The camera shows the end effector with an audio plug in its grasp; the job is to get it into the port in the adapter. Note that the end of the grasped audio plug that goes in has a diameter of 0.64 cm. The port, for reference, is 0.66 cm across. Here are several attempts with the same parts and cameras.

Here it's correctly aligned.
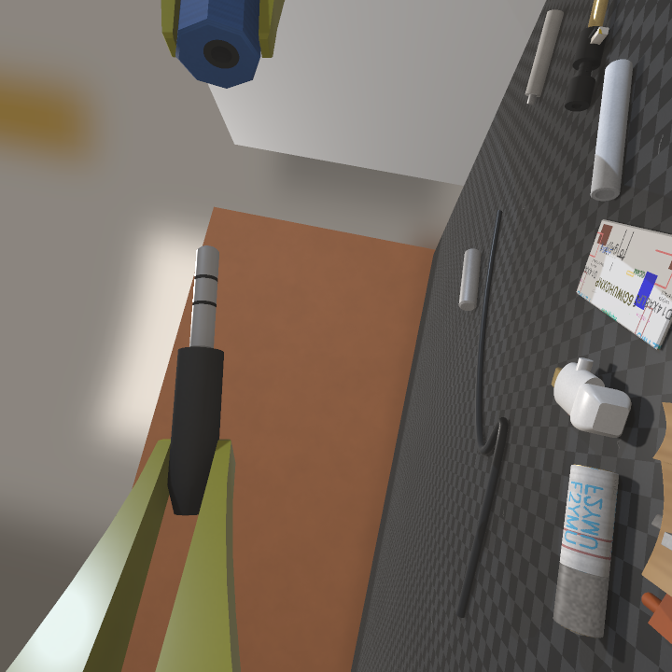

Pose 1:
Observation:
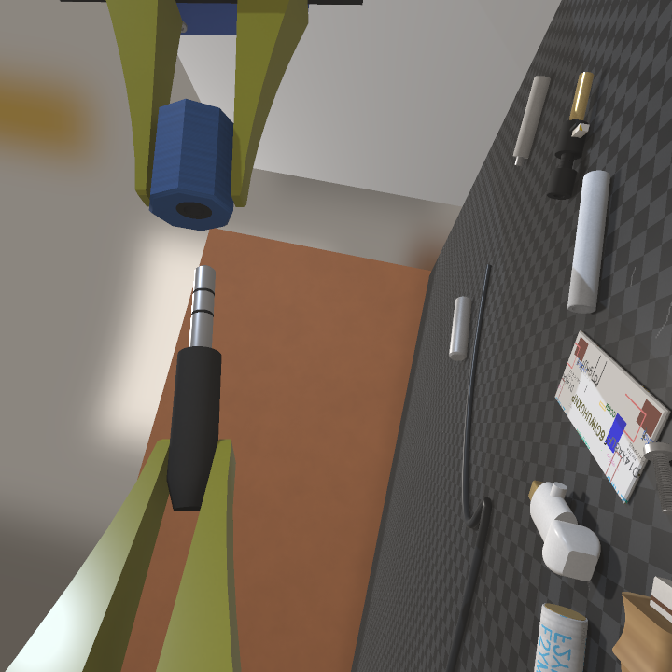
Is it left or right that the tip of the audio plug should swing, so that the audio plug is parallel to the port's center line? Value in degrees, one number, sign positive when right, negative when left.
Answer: 0

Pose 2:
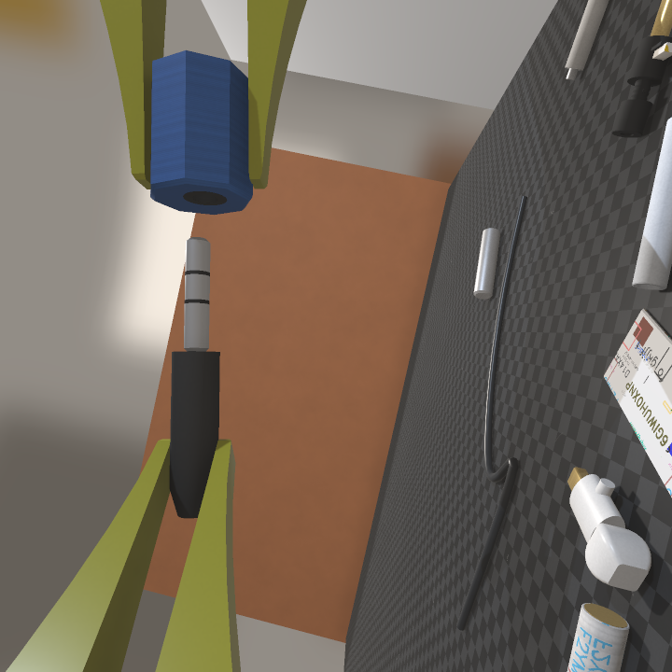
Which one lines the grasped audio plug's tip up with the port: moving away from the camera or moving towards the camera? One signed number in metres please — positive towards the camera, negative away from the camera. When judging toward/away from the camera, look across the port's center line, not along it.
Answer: 0.0014
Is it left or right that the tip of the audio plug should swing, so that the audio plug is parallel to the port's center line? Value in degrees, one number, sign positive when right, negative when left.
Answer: 0

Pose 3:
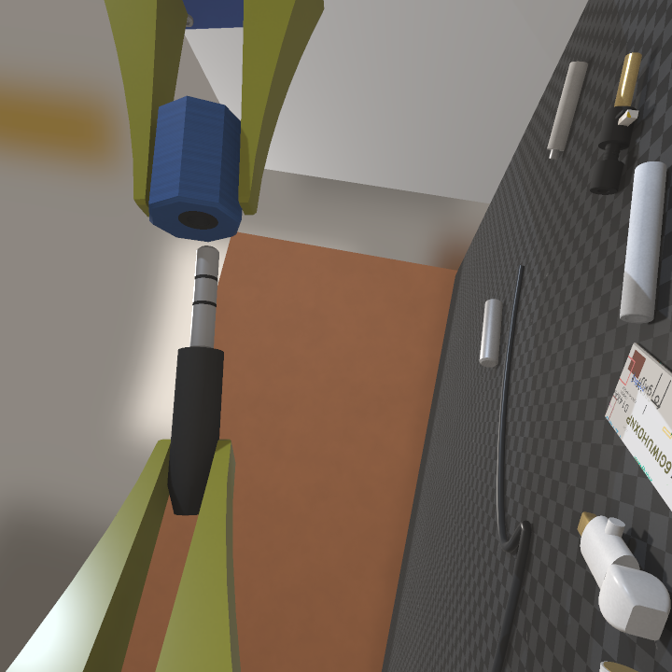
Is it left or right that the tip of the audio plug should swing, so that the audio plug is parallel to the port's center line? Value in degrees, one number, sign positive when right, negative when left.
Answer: 0
